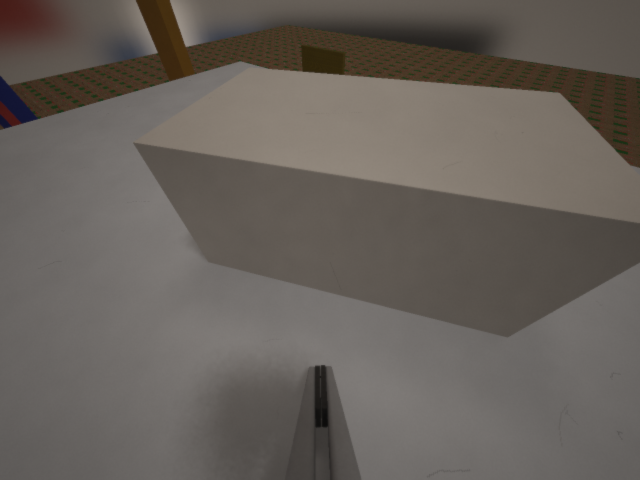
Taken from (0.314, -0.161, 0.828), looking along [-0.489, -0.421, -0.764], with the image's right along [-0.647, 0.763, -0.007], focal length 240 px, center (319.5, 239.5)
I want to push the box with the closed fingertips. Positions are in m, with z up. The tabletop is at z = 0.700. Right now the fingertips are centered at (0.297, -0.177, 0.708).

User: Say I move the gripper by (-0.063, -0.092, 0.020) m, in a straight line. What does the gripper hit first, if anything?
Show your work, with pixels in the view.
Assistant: Path of the gripper's tip: (320, 373) to (276, 187)
Height above the table: 0.008 m to 0.028 m
After 0.049 m, a finger hits the box at (304, 267).
Answer: The box
